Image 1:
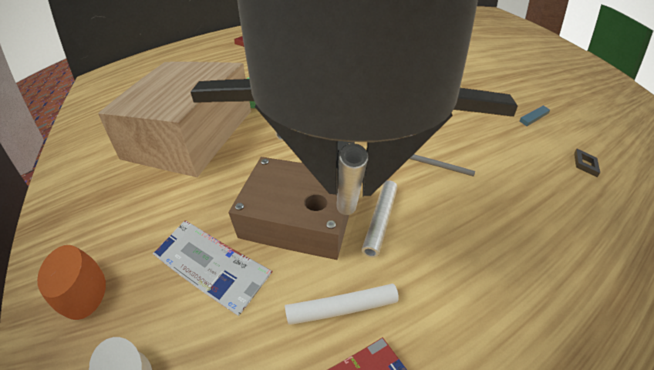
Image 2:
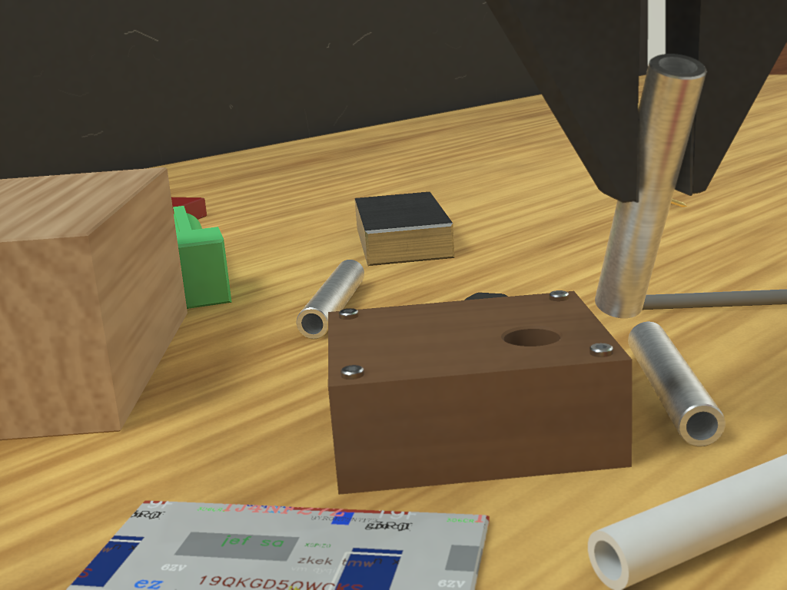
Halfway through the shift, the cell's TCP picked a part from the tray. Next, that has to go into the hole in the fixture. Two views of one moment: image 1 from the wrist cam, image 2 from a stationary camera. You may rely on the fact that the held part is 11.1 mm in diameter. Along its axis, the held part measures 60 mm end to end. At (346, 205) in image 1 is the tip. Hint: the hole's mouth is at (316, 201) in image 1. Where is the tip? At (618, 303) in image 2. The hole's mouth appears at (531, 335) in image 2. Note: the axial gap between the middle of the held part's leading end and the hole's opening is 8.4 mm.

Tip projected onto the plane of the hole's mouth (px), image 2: (618, 337)
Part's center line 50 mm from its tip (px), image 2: (666, 110)
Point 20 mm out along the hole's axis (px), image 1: (314, 177)
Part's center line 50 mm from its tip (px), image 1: (352, 166)
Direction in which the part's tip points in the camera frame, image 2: [-0.05, 0.78, 0.63]
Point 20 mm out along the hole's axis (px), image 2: (529, 255)
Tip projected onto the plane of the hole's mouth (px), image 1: (345, 215)
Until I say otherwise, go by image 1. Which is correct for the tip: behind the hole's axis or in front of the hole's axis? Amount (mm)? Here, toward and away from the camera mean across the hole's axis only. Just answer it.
In front, 10.3 mm
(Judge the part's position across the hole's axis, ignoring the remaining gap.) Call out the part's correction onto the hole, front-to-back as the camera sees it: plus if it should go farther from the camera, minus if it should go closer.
+10.3 mm
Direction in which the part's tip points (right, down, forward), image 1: [0.01, 0.39, 0.92]
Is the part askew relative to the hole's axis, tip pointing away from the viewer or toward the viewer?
Away
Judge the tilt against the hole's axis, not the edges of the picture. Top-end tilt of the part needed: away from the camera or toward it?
The top end needs tilting 23° away from the camera.
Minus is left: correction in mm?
-17.6 mm
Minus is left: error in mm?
17.6 mm
